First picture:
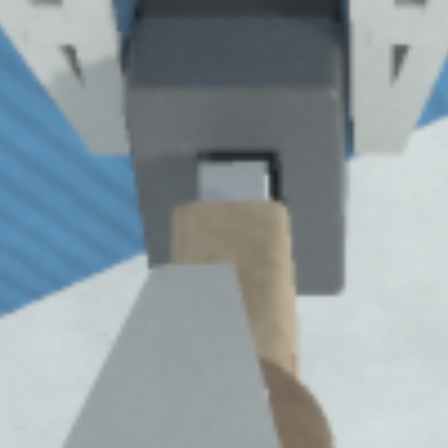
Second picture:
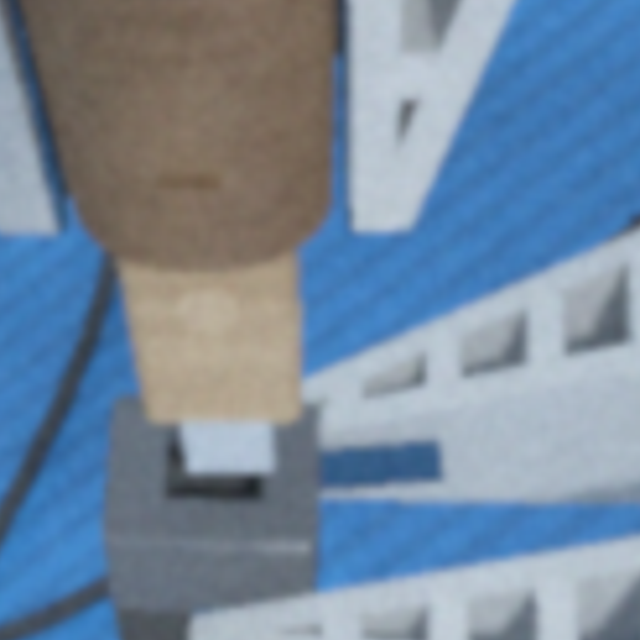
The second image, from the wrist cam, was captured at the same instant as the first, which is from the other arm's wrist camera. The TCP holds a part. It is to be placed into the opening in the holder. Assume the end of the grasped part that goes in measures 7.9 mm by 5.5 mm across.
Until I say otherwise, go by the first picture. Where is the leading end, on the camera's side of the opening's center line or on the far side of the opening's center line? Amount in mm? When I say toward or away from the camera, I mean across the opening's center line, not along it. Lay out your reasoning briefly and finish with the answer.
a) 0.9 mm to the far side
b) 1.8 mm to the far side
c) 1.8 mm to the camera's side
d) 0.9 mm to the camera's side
The first picture: leading end at (238, 201), opening at (240, 201)
The second picture: leading end at (231, 449), opening at (213, 468)
Let g be the gap along the axis, d the offset away from the first picture's camera, and s the offset to the right in the first picture
s ≈ -0.2 mm
In the first picture it looks 0.0 mm out along the axis: 0.59 g + 0.81 d = 0.0
In the second picture it looks 1.8 mm across the axis (right is positive): -0.97 d - 0.24 s = 1.8
Solving: g = 2.5 mm, d = -1.8 mm
Answer: c
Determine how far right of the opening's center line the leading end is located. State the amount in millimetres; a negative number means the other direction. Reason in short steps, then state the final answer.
Leading end at (238, 201), opening at (240, 201)
Gap along the axis ≈ 2.6 mm
Pushed straight in, it lands at (239, 182)
Its miss has a component of 2.1 px left
Scale that way ≈ 11.78 px/mm
Offset = 2.1 / 11.78 = 0.2 mm
Answer: -0.2
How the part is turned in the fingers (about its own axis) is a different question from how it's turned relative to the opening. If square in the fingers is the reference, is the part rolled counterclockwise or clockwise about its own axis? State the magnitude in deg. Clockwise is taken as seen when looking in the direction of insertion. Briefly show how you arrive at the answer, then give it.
Across its leading end, its midline runs from (205, 203) to (270, 200)
Square in the fingers, that would run from (205, 203) to (270, 200)
So it's rolled about 0°
Answer: 0 degrees
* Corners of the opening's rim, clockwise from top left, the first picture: (196, 154), (275, 154), (281, 246), (207, 246)
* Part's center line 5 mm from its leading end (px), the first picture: (237, 242)
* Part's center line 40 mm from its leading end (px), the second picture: (187, 59)
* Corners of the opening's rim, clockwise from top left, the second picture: (167, 439), (261, 442), (259, 497), (163, 494)
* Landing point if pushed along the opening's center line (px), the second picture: (232, 469)
